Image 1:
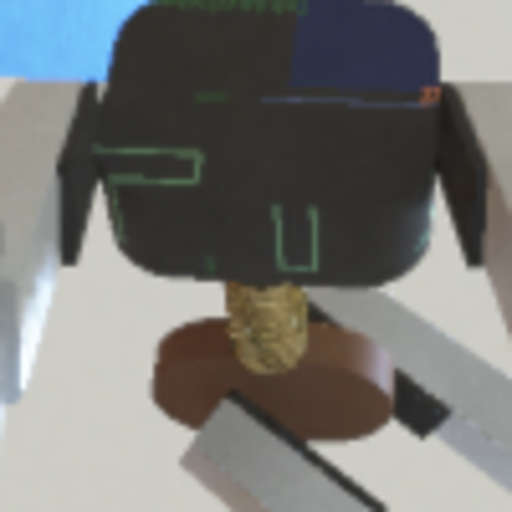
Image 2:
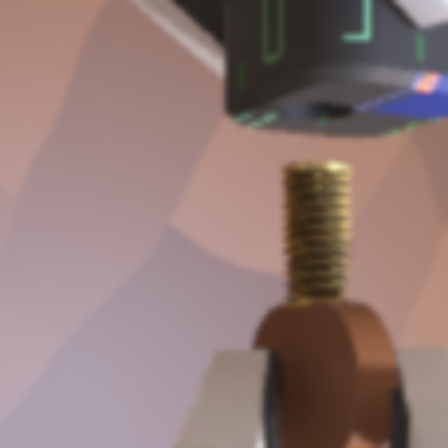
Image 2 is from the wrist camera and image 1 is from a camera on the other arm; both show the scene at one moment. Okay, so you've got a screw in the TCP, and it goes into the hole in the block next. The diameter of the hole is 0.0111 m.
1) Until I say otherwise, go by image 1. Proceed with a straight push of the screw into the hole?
Yes. It's lined up and straight, so guide it straight in.
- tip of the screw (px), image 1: [261, 257]
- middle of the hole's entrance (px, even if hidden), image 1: [258, 219]
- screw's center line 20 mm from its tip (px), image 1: [269, 344]
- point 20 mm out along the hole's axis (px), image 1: [266, 312]
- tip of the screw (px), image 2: [316, 167]
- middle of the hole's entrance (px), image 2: [316, 111]
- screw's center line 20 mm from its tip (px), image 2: [317, 311]
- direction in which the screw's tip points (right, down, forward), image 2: [-0.01, -1.00, 0.01]
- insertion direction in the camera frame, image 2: [0.00, -1.00, 0.01]
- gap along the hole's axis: 7.7 mm
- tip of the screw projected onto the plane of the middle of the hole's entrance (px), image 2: [316, 111]
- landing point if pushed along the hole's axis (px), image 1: [258, 219]
